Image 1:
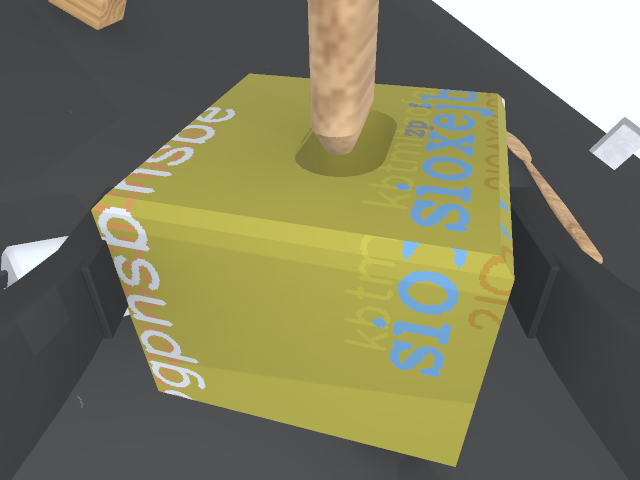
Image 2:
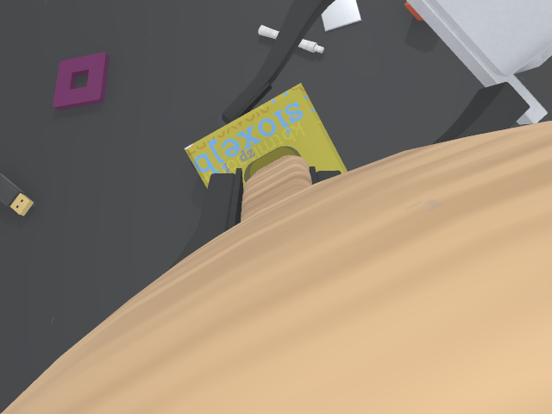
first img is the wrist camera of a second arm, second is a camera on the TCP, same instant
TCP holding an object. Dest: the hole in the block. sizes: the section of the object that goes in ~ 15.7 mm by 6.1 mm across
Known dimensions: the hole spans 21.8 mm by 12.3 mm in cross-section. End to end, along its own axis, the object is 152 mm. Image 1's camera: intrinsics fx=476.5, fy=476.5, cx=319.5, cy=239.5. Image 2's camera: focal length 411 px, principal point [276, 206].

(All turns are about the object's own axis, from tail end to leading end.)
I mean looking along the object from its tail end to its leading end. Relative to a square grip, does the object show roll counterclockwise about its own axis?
yes
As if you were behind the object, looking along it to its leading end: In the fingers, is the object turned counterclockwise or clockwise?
counterclockwise
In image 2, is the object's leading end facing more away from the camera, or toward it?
away
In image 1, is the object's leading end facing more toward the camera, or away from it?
away
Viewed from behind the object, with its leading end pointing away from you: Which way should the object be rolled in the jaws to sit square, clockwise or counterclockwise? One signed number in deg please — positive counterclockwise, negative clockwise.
-27
